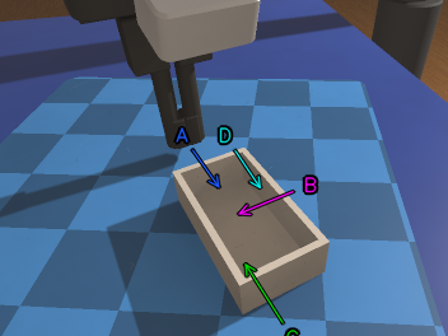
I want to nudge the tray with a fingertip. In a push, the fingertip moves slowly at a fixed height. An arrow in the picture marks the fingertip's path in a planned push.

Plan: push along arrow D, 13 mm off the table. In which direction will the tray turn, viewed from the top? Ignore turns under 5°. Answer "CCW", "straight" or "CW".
CW
